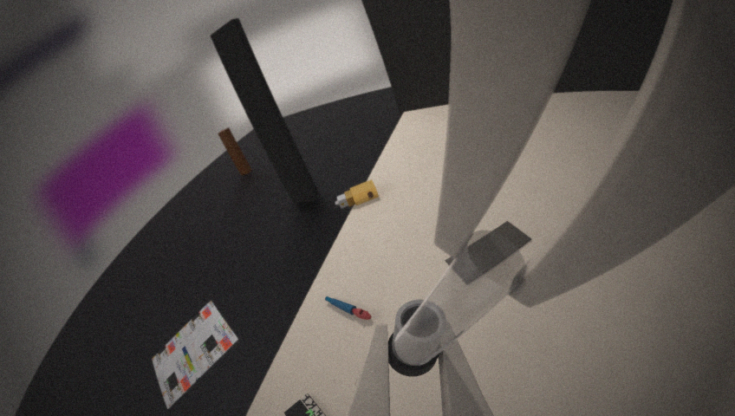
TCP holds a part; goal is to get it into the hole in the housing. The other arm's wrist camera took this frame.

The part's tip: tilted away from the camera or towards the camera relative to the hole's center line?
away
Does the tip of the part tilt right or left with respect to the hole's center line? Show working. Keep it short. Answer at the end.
Tip at (413, 347)
30 mm back along its center line: (477, 280)
If it were straight, that would be at (434, 260)
The difference has a component of 46.2 px right
At about 6.24 px/mm, that's 46.2 / 6.24 = 7.4 mm
Its rear end leans asin(7.4 / 30) = 14° that way, so its tip points left
Answer: left
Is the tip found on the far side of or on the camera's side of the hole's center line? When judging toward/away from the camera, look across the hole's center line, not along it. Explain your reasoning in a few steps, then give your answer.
Tip at (413, 347), hole at (421, 319)
Gap along the axis ≈ 9.4 mm
Pushed straight in, it lands at (409, 362)
Its miss has a component of 44.1 px towards the camera
Scale that way ≈ 3.08 px/mm
Offset = 44.1 / 3.08 = 14.3 mm
Answer: camera's side
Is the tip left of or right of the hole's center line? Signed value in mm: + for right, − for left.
-0.1
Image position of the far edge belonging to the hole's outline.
(424, 305)
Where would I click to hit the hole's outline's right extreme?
(439, 323)
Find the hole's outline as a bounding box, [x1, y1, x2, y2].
[402, 304, 439, 336]
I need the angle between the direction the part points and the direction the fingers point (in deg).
0°
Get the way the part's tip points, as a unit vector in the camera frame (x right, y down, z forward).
[-0.21, 0.72, 0.66]
